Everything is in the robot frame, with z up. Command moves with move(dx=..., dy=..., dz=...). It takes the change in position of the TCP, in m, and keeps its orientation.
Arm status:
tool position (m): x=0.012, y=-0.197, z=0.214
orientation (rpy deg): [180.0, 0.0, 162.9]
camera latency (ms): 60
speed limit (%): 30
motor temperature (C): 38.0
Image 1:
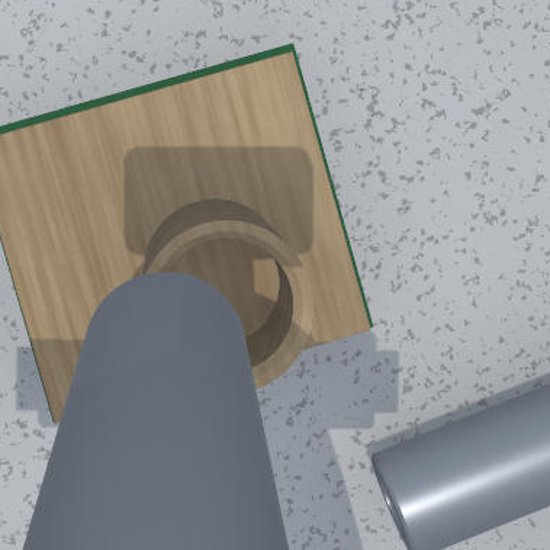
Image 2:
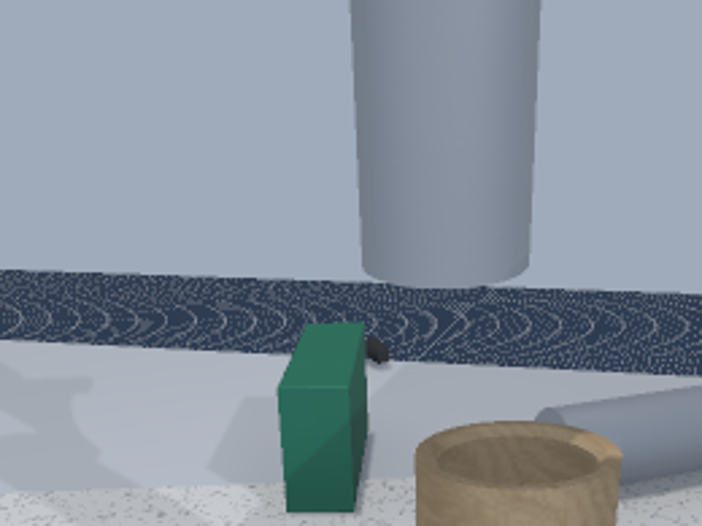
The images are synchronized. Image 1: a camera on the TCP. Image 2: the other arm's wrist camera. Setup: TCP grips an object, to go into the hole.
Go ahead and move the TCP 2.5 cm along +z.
move(dx=0.000, dy=0.000, dz=0.025)
